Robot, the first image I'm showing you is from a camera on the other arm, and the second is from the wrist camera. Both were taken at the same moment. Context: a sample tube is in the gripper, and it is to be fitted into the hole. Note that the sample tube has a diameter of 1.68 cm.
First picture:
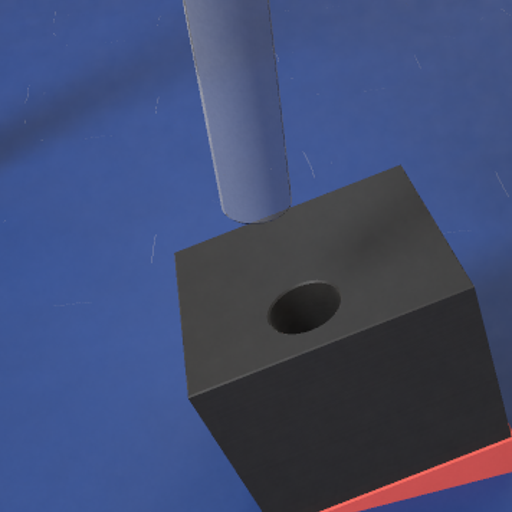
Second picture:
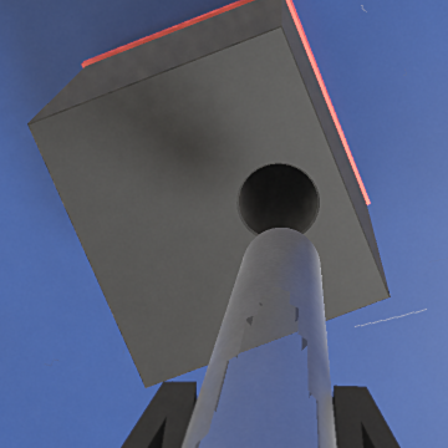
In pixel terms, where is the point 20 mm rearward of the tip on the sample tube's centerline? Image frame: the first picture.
(245, 130)
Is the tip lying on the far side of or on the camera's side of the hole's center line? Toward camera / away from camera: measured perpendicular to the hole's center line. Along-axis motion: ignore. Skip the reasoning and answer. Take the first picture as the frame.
camera's side
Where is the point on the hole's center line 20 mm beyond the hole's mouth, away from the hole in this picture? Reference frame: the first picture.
(278, 248)
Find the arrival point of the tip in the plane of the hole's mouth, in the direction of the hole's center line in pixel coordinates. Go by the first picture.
(303, 308)
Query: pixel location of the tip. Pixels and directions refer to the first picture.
(257, 206)
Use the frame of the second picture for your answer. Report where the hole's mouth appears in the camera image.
(278, 202)
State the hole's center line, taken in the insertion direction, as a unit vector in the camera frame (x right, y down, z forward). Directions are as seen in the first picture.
[0.27, 0.70, 0.66]
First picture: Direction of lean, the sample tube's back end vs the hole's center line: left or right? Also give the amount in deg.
13° right
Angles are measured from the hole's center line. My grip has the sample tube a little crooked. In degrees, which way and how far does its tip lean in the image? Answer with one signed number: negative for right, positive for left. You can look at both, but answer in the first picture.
13°
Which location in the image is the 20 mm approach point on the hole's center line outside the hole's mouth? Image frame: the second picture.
(277, 237)
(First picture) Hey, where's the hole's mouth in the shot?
(304, 306)
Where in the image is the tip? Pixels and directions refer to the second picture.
(281, 266)
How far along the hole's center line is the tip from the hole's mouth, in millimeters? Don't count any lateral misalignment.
34 mm
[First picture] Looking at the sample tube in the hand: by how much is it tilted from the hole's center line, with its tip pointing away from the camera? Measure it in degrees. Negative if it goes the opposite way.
5
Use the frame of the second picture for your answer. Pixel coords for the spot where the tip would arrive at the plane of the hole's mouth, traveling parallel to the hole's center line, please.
(281, 202)
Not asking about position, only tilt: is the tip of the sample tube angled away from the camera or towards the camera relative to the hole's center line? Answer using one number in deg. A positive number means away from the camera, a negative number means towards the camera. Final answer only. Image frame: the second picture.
14
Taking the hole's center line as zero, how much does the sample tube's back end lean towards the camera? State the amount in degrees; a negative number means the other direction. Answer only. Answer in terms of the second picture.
14
